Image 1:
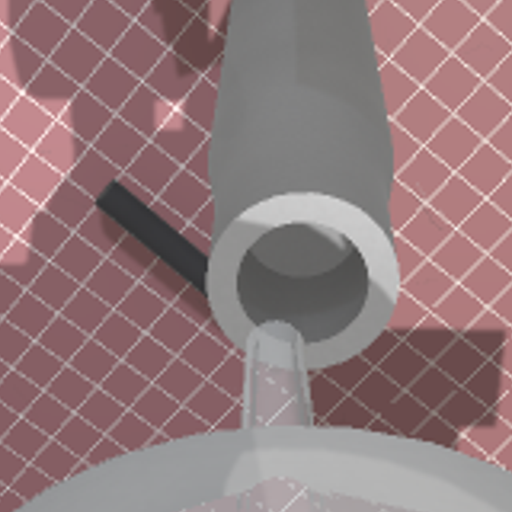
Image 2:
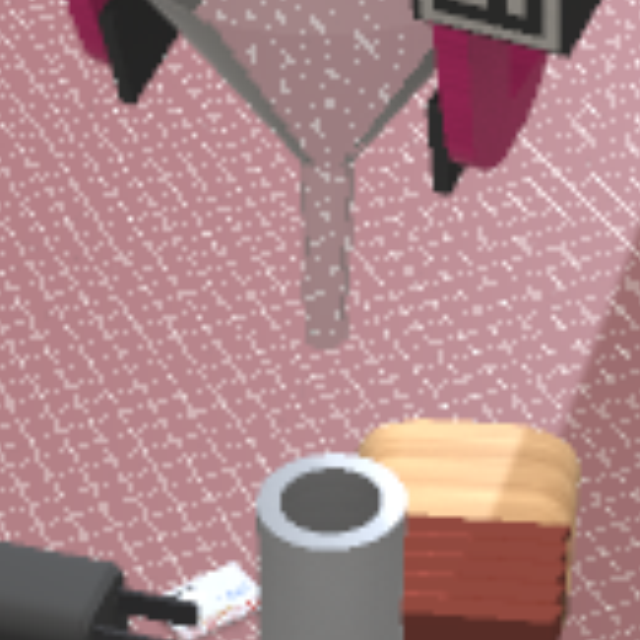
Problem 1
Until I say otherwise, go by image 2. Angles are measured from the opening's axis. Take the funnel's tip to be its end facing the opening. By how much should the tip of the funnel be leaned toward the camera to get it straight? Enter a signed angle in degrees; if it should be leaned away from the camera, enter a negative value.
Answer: 2°
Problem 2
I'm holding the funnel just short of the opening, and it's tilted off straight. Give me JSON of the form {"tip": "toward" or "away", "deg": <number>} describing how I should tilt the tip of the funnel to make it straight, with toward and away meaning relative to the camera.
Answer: {"tip": "toward", "deg": 2}
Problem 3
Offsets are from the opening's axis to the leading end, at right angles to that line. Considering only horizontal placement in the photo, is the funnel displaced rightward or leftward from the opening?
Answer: It's displaced leftward.
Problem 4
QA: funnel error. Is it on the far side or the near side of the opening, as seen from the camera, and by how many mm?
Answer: Far side, 4.8 mm
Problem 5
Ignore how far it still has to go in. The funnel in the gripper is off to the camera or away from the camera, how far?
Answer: Away from the camera, 4.8 mm.
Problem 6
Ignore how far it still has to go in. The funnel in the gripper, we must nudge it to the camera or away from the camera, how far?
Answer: To the camera, 4.8 mm.
